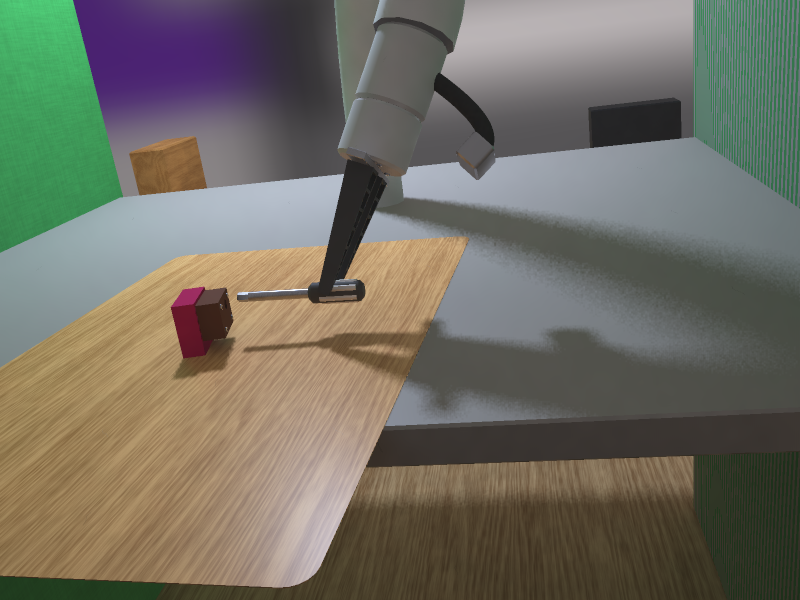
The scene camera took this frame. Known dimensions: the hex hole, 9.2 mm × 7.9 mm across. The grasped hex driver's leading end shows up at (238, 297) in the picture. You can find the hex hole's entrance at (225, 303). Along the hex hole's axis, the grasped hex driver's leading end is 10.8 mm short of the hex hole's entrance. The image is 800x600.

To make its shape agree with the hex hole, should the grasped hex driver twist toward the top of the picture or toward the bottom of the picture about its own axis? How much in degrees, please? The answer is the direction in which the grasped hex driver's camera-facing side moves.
Hard to tell from this view: somewhere between 8° up and 40° down. I'd look again from closer, or from another side.
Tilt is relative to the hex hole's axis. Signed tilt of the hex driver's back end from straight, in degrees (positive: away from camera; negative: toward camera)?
-9°
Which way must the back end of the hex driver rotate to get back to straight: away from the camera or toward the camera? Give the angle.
Away from the camera, 9°
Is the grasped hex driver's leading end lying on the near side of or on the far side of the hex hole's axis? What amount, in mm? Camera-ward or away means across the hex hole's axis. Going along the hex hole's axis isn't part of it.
Hard to tell from this view: somewhere between 2.0 mm to the near side and 14.0 mm to the far side. I'd look again from closer, or from another side.
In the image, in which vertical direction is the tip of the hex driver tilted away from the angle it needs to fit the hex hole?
Up
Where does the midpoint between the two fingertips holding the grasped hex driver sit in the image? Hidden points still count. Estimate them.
(326, 294)
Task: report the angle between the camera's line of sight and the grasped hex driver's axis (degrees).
70
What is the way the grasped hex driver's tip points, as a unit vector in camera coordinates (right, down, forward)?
[-0.99, 0.05, 0.14]
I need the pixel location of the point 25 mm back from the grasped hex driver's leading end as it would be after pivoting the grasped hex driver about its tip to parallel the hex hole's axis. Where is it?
(267, 293)
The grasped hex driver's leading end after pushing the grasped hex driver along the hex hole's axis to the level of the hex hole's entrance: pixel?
(225, 299)
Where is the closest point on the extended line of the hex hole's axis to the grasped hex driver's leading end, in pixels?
(238, 302)
